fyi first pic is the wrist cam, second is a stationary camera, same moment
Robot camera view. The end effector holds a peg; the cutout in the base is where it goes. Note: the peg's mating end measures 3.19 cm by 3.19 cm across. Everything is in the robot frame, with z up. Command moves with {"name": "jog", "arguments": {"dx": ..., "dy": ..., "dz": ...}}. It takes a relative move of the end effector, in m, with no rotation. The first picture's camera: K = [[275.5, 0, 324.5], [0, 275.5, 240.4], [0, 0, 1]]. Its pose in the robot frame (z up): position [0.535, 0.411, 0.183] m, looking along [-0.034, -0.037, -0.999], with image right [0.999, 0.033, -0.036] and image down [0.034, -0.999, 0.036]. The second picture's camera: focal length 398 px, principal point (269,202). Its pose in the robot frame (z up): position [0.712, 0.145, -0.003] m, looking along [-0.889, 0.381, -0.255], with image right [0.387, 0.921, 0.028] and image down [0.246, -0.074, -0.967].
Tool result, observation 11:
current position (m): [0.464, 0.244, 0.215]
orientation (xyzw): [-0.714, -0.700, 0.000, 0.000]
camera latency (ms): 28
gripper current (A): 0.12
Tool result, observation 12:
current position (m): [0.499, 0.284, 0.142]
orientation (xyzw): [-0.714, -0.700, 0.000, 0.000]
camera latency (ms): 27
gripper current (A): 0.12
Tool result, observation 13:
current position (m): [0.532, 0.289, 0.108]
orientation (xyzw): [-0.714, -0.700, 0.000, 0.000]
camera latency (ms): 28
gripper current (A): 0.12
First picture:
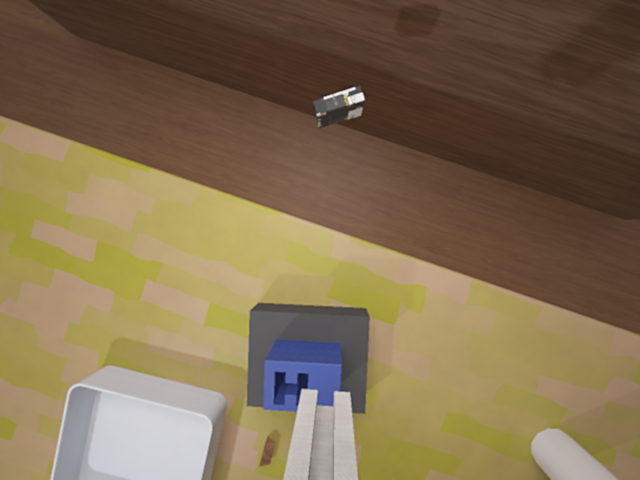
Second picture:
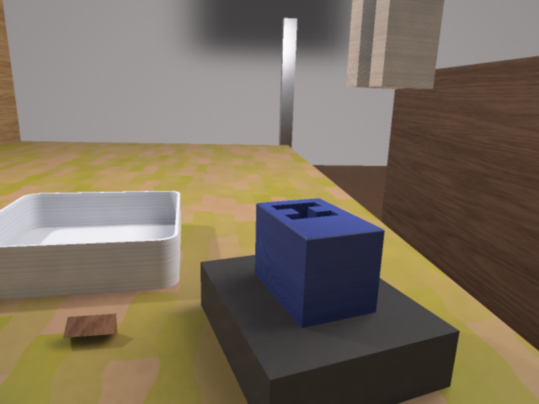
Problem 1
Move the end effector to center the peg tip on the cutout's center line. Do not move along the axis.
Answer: {"name": "jog", "arguments": {"dx": -0.034, "dy": -0.029, "dz": 0.000}}
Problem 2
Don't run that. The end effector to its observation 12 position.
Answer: {"name": "jog", "arguments": {"dx": -0.033, "dy": -0.005, "dz": 0.034}}
